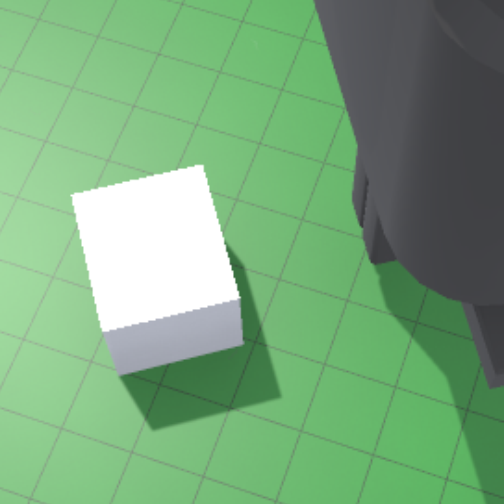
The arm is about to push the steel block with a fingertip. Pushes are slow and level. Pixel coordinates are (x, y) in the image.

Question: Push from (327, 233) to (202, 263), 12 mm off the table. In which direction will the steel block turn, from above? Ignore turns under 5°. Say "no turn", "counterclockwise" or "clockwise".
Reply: no turn
